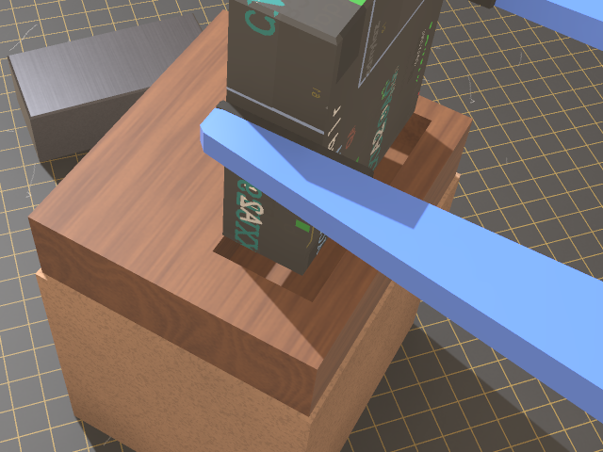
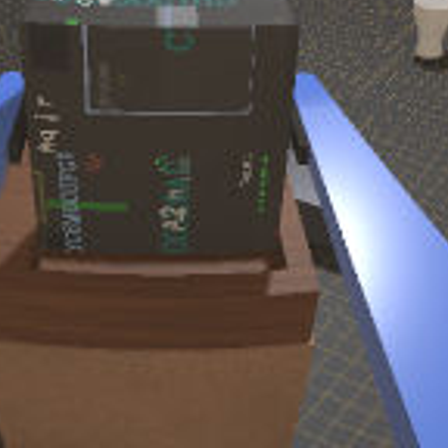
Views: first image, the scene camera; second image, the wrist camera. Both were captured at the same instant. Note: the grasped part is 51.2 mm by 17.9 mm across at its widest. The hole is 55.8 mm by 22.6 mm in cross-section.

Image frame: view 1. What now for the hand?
It's lined up and straight, so slide it straight in.
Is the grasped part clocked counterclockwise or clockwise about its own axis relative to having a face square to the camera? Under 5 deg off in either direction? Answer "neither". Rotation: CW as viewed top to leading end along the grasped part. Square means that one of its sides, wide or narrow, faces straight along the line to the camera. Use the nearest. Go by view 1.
clockwise
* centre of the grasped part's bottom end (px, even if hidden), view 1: (324,171)
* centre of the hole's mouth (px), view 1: (328,181)
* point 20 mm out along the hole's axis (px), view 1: (338,117)
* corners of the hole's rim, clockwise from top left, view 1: (342,81), (431,120), (312,302), (212,251)
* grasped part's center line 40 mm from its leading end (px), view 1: (347,26)
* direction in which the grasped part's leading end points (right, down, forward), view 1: [-0.08, 0.59, 0.80]
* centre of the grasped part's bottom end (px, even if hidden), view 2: (158,230)
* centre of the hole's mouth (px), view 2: (158,241)
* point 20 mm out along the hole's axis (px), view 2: (158,179)
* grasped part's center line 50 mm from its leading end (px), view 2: (159,54)
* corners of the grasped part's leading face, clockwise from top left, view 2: (53,203), (263,204), (272,250), (43,249)
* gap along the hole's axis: 0.0026 m
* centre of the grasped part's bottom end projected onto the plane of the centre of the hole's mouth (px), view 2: (158,237)
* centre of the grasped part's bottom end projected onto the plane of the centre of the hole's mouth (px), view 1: (322,179)
